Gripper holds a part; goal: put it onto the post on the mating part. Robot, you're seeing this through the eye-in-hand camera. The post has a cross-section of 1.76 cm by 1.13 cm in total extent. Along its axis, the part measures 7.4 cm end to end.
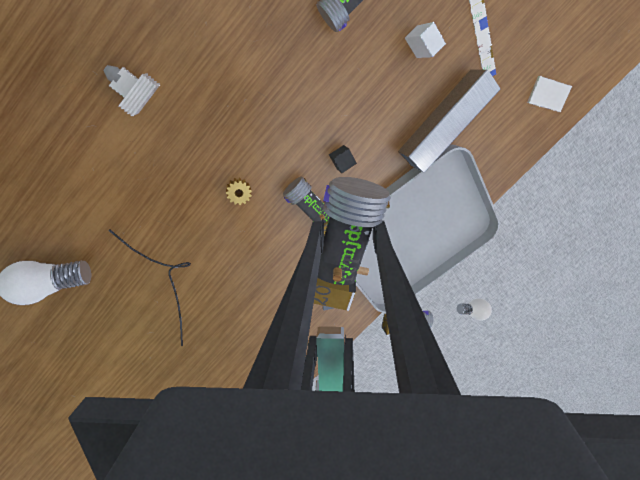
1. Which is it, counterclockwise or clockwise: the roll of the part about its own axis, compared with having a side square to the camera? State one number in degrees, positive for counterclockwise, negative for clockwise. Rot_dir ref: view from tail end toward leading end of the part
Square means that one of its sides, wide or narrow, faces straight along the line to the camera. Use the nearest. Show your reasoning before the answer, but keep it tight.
Across its leading end, its midline runs from [308, 290] to [349, 299]
Square to the camera, that would run from [308, 288] to [349, 301]
So it's rolled about 8° counterclockwise
So: 8
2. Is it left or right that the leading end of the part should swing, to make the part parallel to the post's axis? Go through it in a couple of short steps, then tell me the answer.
Leading end at [329, 295]
50 mm back along its center line: [348, 227]
If it were straight, that would be at [326, 217]
The difference has a component of 21.6 px right
At about 1.86 px/mm, that's 21.6 / 1.86 = 11.6 mm
Its tail end leans asin(11.6 / 50) = 13° that way, so its leading end points left
So: right
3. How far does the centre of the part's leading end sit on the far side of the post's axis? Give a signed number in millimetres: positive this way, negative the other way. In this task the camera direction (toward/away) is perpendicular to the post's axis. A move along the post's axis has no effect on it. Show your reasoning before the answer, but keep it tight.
Leading end at [329, 295], post at [330, 330]
Gap along the axis ≈ 29.6 mm
Pushed straight on, it lands at [330, 334]
Its miss has a component of 4.3 px closer to the camera
Scale that way ≈ 1.0 px/mm
Offset = 4.3 / 1.0 = 4.3 mm
So: -4.3
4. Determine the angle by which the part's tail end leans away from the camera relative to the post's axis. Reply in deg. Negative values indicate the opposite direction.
-12
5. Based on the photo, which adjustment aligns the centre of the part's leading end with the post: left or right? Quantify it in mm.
right, 0.2 mm
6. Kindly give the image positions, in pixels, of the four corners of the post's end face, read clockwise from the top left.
[320, 326], [340, 326], [340, 334], [319, 333]
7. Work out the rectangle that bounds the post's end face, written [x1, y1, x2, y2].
[319, 326, 340, 334]
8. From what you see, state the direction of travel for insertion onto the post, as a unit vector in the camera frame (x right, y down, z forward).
[0.04, 0.92, 0.39]
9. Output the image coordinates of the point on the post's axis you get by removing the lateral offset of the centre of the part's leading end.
[329, 291]
